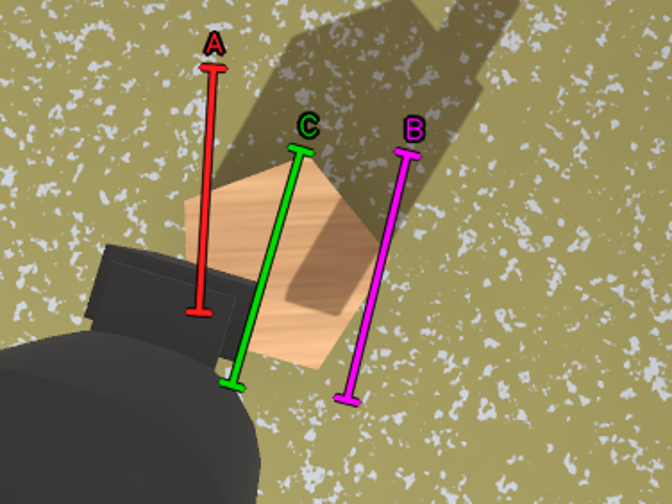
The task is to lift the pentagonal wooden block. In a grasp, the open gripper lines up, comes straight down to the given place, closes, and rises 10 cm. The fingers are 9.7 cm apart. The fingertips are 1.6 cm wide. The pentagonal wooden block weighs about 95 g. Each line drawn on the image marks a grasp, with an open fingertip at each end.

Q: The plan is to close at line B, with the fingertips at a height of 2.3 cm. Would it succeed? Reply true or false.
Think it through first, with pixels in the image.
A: Open fingertips: [346, 400] and [407, 153]
Way in: clear.
The fingers overlap it by 1.6 cm from their tips.
They meet a corner or a slope.
That's too steep for friction to hold.
Answer: false
